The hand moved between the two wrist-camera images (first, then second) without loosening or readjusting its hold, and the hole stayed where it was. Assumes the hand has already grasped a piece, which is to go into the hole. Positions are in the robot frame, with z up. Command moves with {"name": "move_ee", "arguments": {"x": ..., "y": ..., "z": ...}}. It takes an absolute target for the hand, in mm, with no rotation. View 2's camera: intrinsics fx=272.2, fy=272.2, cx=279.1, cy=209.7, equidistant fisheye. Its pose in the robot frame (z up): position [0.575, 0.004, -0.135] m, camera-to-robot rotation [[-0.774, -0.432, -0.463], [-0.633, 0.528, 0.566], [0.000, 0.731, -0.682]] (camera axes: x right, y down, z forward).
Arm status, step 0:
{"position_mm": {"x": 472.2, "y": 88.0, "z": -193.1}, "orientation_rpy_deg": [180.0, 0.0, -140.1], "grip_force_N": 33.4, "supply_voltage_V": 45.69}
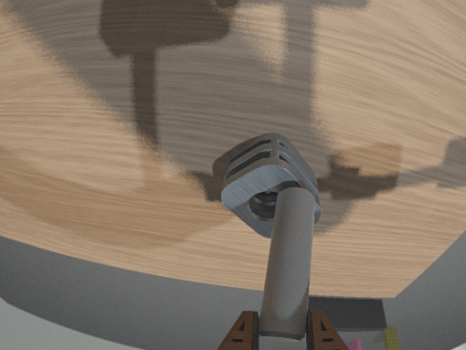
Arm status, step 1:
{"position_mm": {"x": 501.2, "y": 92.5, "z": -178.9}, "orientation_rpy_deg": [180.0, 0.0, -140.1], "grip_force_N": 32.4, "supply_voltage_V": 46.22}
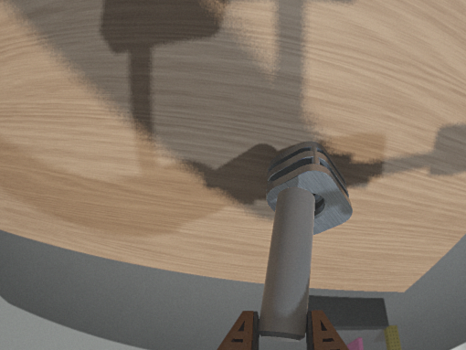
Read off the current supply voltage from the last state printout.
46.22 V
